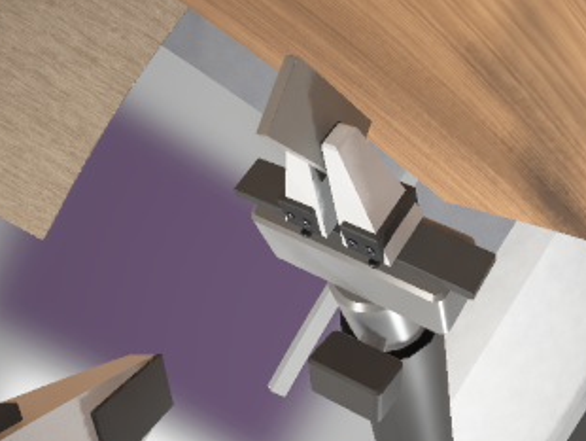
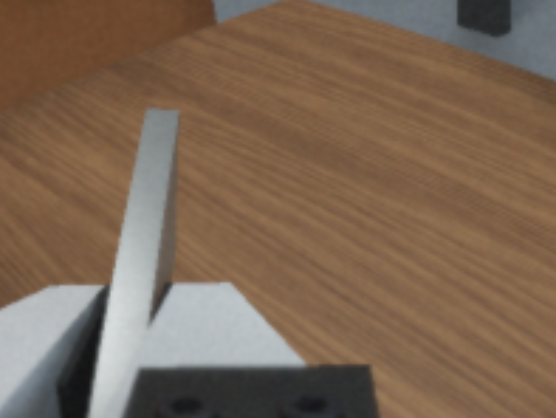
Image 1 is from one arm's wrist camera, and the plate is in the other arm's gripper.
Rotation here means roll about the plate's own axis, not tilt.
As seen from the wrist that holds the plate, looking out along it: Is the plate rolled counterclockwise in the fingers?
No
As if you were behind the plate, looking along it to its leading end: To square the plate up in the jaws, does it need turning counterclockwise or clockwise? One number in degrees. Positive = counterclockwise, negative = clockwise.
7
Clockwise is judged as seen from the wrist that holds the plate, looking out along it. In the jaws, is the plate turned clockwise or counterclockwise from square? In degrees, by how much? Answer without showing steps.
Clockwise, 7°
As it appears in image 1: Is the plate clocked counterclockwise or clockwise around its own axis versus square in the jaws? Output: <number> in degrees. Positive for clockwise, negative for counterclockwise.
-7
